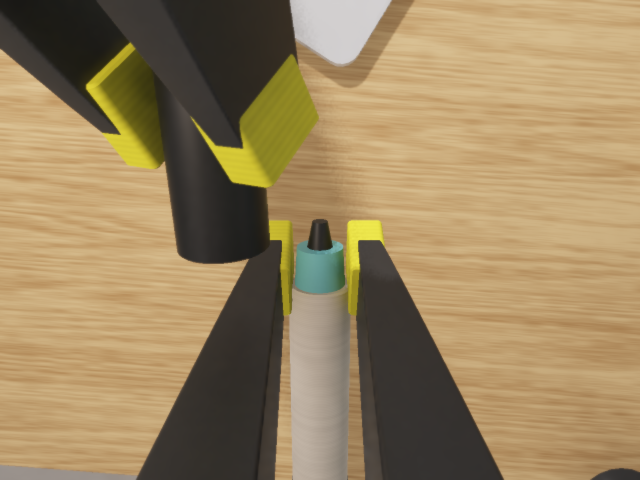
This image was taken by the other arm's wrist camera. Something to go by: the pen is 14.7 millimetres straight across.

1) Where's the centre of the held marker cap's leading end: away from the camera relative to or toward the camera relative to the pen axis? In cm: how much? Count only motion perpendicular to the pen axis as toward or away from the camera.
Toward, 3.62 cm
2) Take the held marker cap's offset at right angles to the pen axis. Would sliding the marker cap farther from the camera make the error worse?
No
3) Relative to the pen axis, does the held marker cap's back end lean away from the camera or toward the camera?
Toward
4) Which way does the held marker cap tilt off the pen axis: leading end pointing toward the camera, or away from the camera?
Away
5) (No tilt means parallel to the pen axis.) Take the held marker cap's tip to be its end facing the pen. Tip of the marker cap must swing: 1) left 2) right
1
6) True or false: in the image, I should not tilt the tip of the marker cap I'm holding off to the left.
False
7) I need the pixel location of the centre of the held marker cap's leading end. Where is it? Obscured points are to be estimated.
(224,246)
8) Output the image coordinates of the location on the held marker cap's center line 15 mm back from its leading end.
(217,175)
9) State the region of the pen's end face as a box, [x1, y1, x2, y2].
[312, 218, 327, 223]
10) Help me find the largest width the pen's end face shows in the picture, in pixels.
16 px
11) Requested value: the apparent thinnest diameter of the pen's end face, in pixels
4 px
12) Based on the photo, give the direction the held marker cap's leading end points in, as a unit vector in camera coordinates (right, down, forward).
[0.03, 0.93, 0.36]
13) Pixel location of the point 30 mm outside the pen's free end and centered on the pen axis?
(320,111)
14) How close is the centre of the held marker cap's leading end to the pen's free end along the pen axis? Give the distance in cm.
0.58 cm
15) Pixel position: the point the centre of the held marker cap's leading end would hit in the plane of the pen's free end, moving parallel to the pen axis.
(226,272)
